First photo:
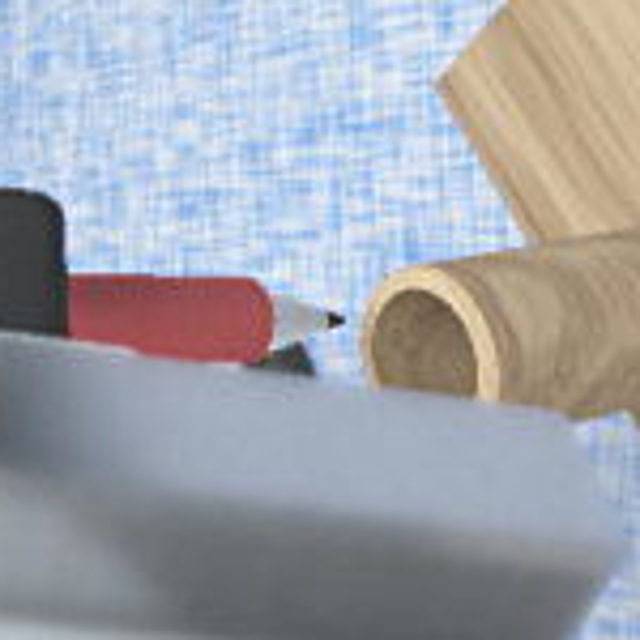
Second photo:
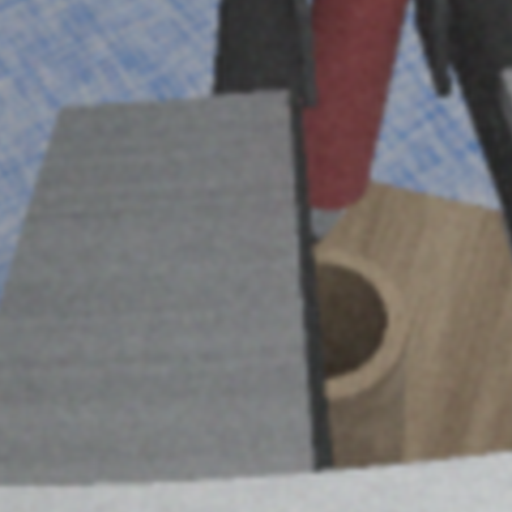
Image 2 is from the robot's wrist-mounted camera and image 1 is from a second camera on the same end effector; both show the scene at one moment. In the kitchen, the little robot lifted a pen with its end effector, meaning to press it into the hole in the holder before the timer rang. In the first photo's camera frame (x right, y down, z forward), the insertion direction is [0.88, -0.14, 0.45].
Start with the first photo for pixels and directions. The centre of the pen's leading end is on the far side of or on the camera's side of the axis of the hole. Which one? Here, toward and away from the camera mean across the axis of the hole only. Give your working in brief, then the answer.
The first photo: leading end at (343,320), hole at (422,362)
The second photo: leading end at (316,242), hole at (321,319)
Let g be the gap along the axis, d the offset away from the first photo's camera, and s the offset downward in the first photo
s ≈ -7.0 mm
In the first photo it looks 8.1 mm out along the axis: 0.75 g + 0.66 d + 0.02 s = 8.1
In the second photo it looks 0.5 mm across the axis (right is positive): -0.7 d - 0.71 s = 0.5
Solving: g = 5.4 mm, d = 6.4 mm
Answer: far side
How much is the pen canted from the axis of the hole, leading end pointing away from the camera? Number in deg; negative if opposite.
4
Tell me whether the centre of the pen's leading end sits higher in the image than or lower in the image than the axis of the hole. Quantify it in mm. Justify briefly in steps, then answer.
Leading end at (343,320), hole at (422,362)
Gap along the axis ≈ 5.2 mm
Pushed straight in, it lands at (375,314)
Its miss has a component of 56.8 px up in the image
Scale that way ≈ 8.08 px/mm
Offset = 56.8 / 8.08 = 7.0 mm
Answer: 7.0 mm higher
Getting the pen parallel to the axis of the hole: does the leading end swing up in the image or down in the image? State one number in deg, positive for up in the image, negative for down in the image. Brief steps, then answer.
Leading end at (343,320)
30 mm back along its center line: (143,320)
If it were straight, that would be at (138,359)
The difference has a component of 37.1 px up in the image
At about 8.75 px/mm, that's 37.1 / 8.75 = 4.2 mm
Its tail end leans asin(4.2 / 30) = 8° that way, so its leading end points down in the image
Answer: 8
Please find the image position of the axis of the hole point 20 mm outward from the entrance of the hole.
(291,391)
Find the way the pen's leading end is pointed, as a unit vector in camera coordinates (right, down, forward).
[0.87, 0.01, 0.50]
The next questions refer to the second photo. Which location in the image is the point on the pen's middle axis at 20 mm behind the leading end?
(332,155)
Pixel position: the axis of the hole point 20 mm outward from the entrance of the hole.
(313,249)
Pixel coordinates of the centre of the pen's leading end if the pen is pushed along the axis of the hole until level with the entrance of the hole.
(318,260)
